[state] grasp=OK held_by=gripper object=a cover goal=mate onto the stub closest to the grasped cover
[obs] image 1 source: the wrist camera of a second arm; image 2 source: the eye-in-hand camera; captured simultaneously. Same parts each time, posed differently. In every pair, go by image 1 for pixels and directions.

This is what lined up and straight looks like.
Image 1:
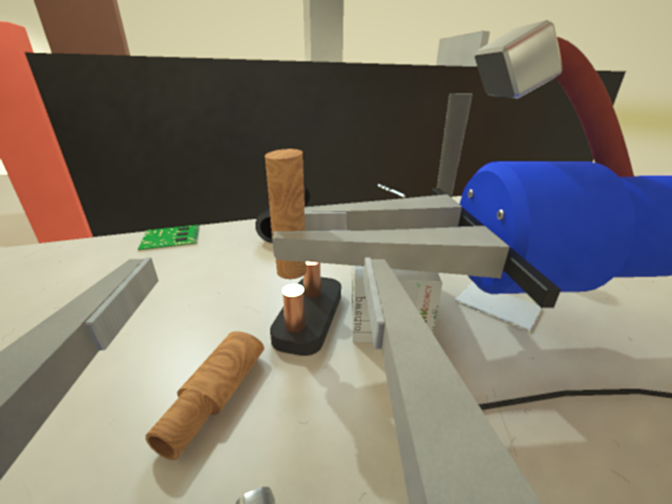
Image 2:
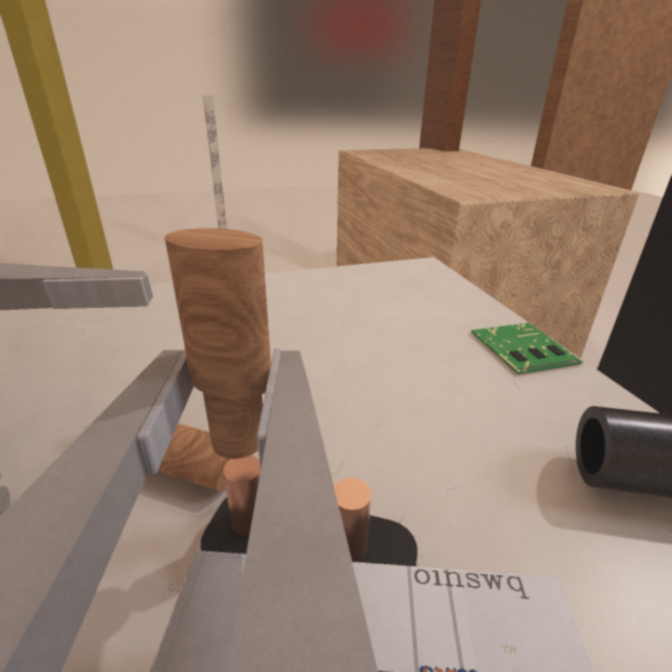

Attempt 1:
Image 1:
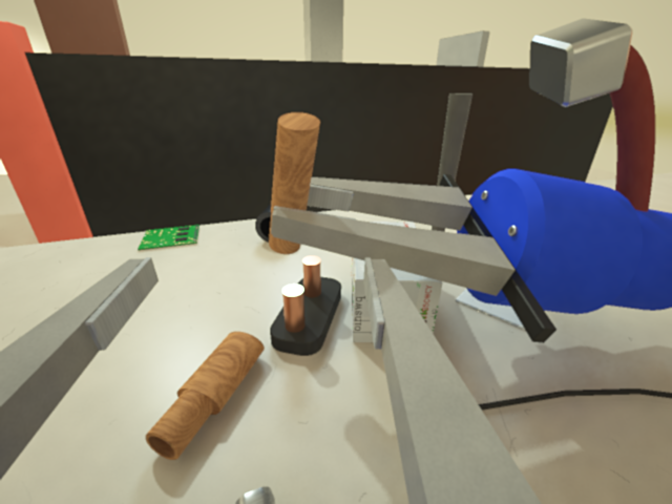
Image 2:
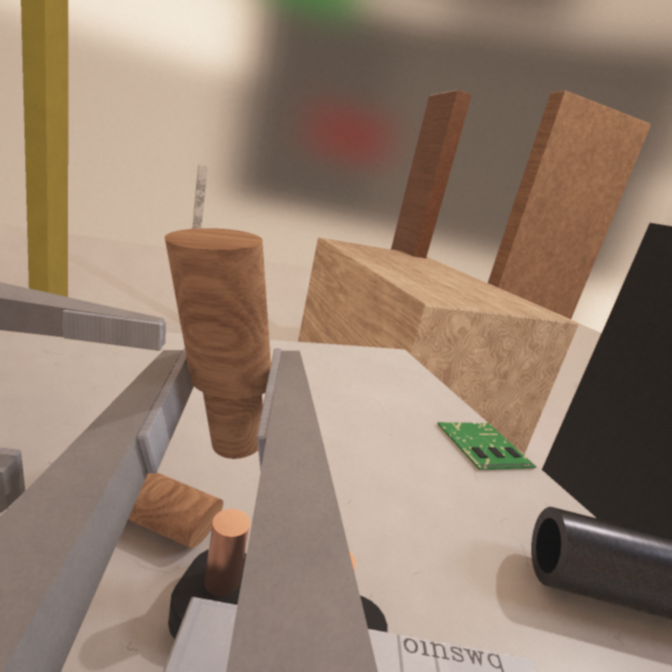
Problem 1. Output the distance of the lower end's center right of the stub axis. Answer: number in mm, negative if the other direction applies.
-2.8
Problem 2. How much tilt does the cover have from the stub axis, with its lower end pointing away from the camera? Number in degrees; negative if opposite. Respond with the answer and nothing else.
12
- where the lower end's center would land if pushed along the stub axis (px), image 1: (288, 292)
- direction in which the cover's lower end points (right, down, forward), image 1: [-0.19, 0.77, 0.61]

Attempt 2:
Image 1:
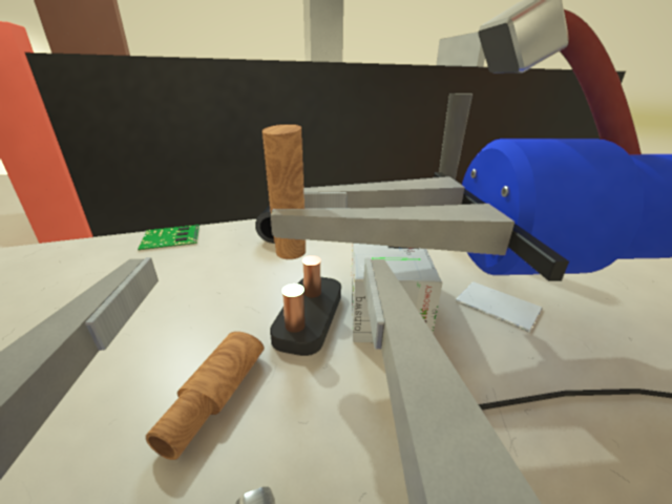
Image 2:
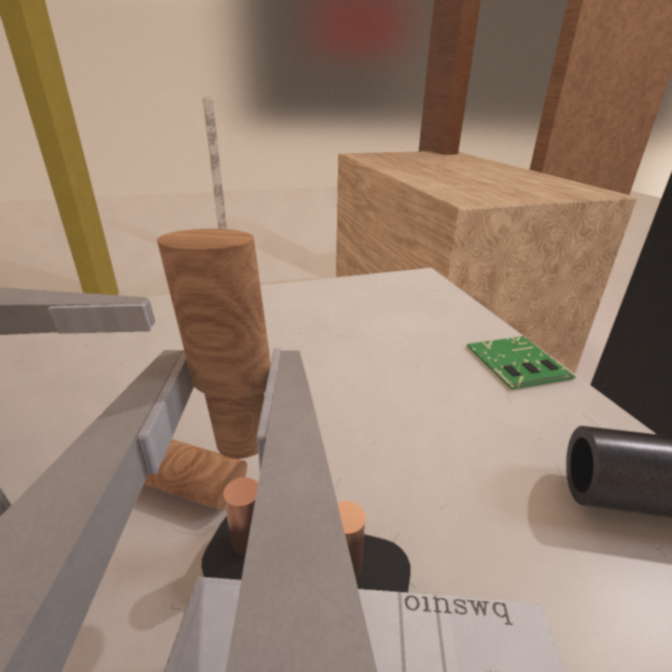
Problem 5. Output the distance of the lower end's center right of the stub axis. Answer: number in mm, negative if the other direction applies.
0.4
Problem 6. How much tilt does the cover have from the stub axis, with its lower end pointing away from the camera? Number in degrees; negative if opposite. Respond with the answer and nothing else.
3
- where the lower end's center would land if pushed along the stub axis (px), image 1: (293, 287)
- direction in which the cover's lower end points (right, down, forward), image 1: [-0.01, 0.86, 0.51]
